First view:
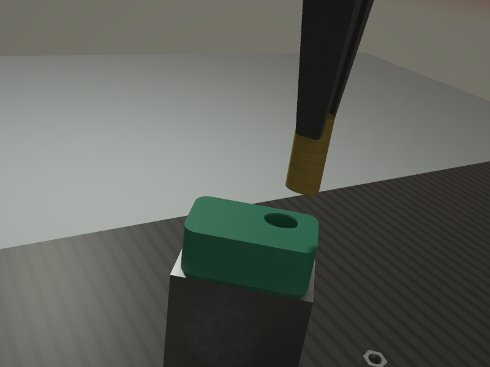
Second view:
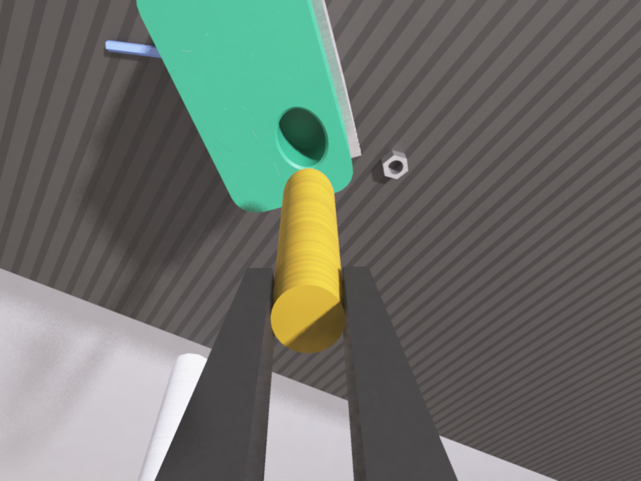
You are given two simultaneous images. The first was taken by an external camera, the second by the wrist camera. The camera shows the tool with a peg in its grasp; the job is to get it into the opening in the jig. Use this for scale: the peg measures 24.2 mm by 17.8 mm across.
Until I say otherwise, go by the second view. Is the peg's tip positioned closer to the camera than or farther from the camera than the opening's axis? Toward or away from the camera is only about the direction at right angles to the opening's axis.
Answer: farther
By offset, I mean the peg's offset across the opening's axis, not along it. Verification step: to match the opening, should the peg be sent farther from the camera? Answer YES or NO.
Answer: NO
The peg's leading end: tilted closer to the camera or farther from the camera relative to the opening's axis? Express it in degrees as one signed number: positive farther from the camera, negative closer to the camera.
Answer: 0
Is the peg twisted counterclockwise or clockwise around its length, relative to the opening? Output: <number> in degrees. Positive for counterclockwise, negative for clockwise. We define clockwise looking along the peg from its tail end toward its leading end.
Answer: -16
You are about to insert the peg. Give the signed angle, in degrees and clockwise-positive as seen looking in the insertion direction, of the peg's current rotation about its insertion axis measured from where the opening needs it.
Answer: +16°
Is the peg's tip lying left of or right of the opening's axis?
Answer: right
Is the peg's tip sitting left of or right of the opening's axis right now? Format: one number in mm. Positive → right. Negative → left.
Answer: 3.0
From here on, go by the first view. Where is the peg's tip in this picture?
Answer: [302, 188]
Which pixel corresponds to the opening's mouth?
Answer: [281, 220]
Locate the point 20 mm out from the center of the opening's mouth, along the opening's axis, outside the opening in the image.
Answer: [286, 196]
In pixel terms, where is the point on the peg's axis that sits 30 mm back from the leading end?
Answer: [309, 148]
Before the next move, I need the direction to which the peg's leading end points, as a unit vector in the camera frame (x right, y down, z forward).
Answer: [-0.13, 0.88, 0.45]
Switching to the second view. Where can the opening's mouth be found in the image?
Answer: [301, 140]
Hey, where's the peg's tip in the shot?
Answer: [308, 199]
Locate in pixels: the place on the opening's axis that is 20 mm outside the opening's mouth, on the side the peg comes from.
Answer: [300, 163]
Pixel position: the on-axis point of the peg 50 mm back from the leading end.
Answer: [308, 305]
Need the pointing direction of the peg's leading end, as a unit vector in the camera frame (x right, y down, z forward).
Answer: [-0.02, -0.61, 0.79]
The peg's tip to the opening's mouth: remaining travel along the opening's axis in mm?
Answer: 28.6 mm
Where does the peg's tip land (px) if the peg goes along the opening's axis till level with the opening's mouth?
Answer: [308, 162]
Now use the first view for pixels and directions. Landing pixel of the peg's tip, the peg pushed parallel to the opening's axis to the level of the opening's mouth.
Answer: [295, 223]
